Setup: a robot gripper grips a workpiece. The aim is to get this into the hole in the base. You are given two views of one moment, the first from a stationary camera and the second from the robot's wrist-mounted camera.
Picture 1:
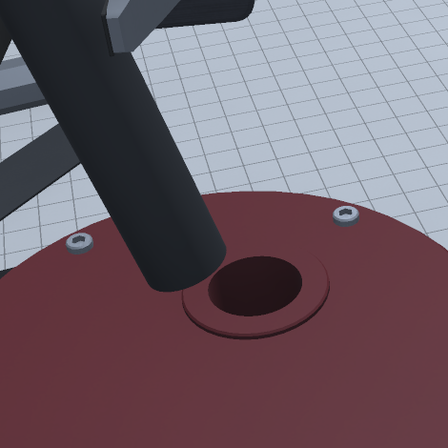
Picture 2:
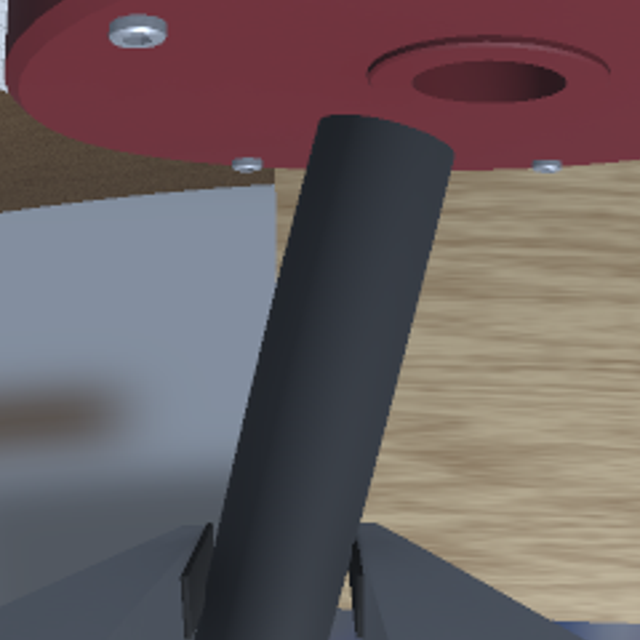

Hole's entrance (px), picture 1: (255, 285)
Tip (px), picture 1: (186, 263)
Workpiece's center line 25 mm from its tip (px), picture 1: (133, 161)
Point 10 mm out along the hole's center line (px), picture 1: (249, 246)
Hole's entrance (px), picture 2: (489, 83)
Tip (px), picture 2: (386, 139)
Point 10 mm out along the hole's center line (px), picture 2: (491, 160)
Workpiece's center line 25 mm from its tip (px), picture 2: (336, 333)
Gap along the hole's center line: 7.5 mm
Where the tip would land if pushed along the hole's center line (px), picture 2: (385, 81)
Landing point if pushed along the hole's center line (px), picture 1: (192, 292)
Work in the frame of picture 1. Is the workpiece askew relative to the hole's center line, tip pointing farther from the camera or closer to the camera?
Closer
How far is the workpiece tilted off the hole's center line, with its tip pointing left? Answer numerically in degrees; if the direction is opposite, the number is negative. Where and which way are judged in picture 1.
-14
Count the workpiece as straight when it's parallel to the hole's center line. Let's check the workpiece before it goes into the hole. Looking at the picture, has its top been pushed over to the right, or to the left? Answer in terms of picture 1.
Left
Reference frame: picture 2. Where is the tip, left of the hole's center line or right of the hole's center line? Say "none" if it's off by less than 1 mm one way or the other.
Left
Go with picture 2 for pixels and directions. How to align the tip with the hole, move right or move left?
Right
